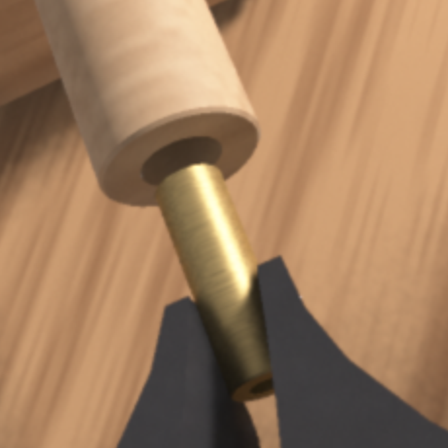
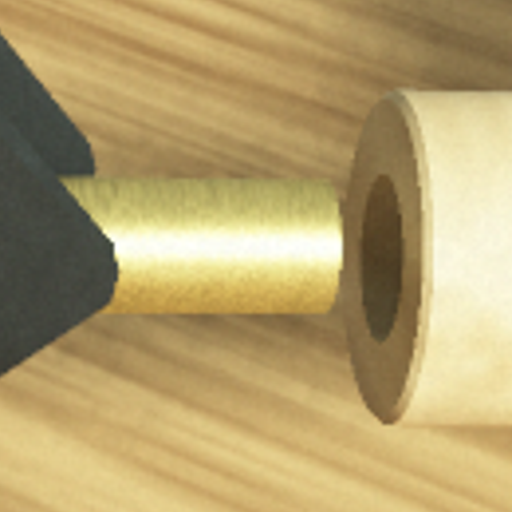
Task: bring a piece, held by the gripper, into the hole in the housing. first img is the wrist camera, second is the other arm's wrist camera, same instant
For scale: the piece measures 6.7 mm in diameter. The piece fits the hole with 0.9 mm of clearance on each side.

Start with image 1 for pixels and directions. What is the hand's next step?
It's lined up and straight, so slide it straight in.
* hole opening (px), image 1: [181, 161]
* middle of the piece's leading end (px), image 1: [188, 185]
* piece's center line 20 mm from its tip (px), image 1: [263, 375]
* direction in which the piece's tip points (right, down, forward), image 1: [-0.30, -0.81, 0.50]
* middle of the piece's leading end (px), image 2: [324, 246]
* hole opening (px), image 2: [381, 258]
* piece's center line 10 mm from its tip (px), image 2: [126, 245]
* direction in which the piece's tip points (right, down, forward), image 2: [1.00, 0.00, 0.08]
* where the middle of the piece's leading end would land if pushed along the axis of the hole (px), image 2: [382, 247]
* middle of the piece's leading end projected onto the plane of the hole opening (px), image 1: [178, 160]
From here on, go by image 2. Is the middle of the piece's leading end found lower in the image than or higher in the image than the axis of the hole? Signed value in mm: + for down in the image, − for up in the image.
-0.5
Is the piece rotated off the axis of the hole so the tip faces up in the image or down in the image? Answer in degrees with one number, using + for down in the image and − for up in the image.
0
